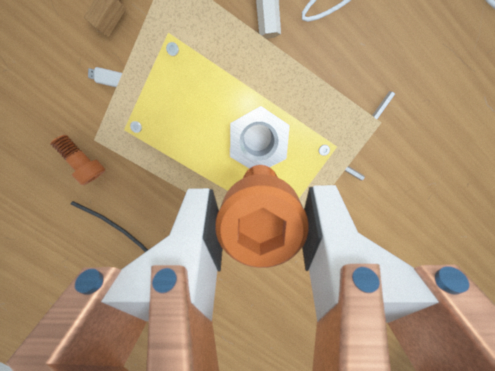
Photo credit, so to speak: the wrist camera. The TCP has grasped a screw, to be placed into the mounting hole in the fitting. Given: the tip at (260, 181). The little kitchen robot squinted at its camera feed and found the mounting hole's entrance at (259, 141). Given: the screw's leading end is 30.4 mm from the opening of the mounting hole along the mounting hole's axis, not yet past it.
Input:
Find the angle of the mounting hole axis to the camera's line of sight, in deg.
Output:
7°

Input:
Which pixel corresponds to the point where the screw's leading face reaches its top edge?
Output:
(260, 165)

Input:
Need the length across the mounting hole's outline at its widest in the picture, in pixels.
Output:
32 px

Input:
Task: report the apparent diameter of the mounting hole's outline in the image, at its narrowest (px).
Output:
31 px

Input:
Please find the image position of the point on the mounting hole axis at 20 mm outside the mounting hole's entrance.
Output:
(260, 146)

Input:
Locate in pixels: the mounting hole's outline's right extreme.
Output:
(274, 141)

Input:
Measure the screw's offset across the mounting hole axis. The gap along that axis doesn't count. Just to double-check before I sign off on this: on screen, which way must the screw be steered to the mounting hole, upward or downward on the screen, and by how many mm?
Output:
Upward, 13.7 mm

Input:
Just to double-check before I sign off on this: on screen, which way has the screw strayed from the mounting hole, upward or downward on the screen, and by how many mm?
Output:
Downward, 13.7 mm

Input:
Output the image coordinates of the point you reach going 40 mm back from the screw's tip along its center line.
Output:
(261, 225)

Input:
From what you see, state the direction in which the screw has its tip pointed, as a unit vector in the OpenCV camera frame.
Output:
[0.04, -0.32, 0.95]

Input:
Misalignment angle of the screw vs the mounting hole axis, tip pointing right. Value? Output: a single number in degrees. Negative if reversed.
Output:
2

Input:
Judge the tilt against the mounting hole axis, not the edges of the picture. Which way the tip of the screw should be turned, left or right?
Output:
It should be turned to the left.

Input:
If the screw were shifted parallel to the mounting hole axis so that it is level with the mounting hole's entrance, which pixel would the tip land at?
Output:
(257, 166)

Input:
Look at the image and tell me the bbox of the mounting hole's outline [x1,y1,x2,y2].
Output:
[243, 125, 274, 157]
